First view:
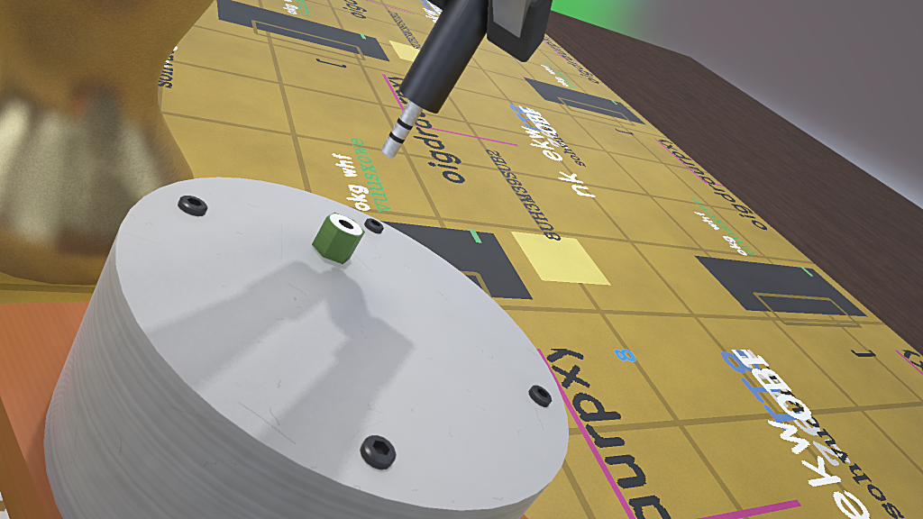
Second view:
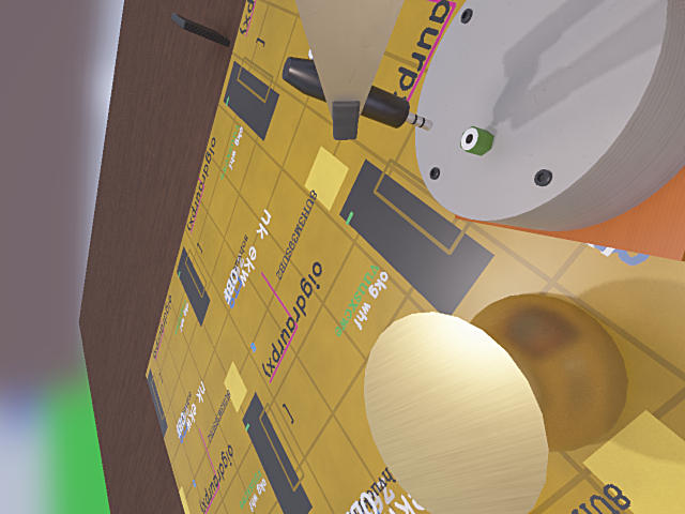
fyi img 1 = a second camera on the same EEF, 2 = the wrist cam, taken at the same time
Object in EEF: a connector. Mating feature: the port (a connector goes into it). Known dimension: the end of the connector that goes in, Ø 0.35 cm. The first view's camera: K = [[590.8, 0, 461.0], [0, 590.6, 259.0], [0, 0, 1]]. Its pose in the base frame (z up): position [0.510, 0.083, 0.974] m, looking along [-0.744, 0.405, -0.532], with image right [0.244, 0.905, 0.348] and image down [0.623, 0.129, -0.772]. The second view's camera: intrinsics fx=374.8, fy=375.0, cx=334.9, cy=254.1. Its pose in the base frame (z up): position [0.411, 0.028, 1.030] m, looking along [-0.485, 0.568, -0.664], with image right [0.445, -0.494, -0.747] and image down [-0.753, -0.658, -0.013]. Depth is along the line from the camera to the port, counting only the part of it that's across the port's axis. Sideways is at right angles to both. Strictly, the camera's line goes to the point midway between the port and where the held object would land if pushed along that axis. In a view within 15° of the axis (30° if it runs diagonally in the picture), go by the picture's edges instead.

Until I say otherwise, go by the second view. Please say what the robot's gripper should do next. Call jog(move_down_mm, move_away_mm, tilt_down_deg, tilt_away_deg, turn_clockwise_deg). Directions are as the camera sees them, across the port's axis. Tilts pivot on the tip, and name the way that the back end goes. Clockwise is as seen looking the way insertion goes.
jog(0.5, -0.1, 4, 2, 0)
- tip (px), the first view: [386, 154]
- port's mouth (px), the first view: [346, 224]
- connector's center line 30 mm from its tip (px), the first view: [458, 31]
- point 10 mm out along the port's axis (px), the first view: [366, 188]
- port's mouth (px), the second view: [469, 139]
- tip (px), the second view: [430, 126]
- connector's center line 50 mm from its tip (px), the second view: [304, 75]
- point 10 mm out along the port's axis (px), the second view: [449, 133]
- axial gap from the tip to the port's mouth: 19.3 mm
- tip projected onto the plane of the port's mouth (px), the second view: [469, 137]
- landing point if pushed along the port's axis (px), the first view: [347, 225]

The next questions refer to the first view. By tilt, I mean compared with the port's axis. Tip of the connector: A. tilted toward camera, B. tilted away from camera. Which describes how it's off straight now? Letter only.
B

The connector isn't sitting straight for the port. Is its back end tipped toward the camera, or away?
Toward

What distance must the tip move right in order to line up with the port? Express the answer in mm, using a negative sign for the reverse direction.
-0.3
